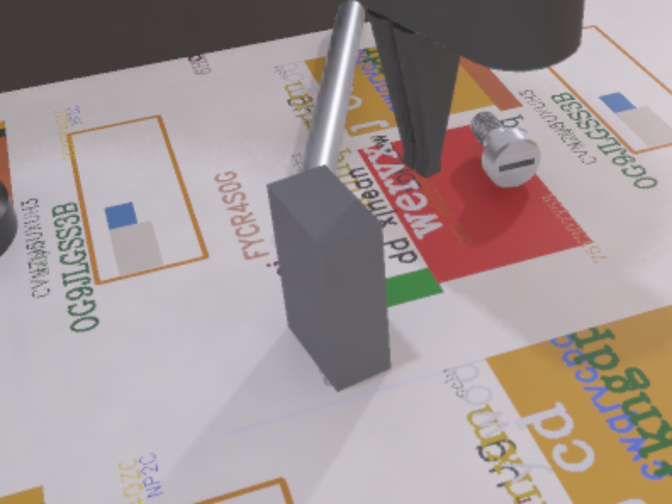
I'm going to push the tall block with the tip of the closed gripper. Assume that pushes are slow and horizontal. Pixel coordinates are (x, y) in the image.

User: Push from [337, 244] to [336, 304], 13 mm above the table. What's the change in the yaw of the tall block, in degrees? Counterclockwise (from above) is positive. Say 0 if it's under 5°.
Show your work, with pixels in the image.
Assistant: In the image, it goes mostly down.
The center of mass is at [331, 279]. Projected to the push's height, it's at [335, 325].
The push's line passes through the center of mass.
Pushing down, through the center of mass, slides it with almost no turn.
Answer: 0
